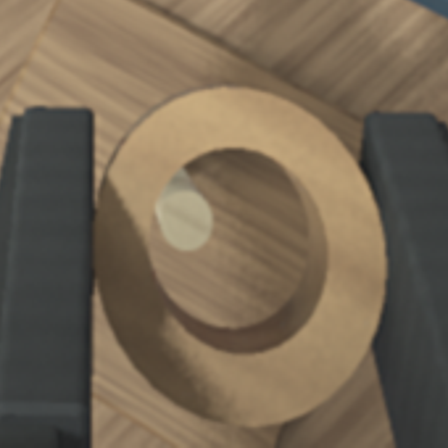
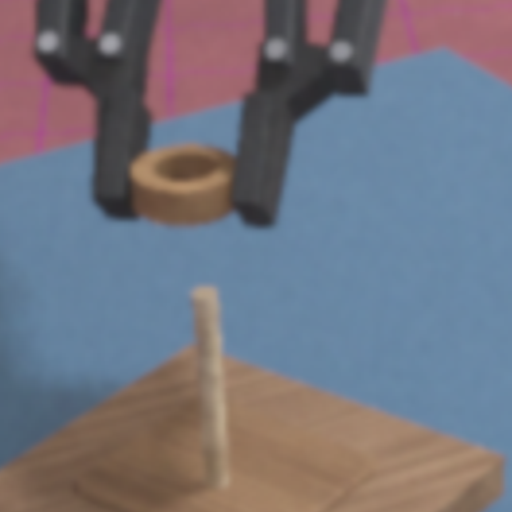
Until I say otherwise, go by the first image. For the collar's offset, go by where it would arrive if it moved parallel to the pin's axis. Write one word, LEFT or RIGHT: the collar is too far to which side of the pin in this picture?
RIGHT
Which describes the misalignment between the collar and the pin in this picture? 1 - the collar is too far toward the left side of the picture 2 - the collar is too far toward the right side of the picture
2
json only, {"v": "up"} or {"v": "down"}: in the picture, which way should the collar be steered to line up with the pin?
{"v": "down"}
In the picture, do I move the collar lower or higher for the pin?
Move it lower in the picture.
